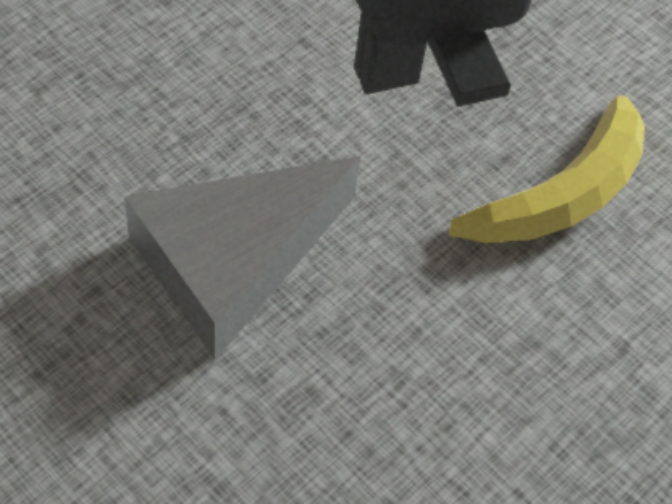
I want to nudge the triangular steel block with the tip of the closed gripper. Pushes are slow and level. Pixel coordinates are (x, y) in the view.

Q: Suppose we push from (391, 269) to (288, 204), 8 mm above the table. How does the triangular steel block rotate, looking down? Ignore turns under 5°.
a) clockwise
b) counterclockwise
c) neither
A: b

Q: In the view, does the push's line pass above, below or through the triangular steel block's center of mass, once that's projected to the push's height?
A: Above it

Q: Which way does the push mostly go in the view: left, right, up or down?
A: left
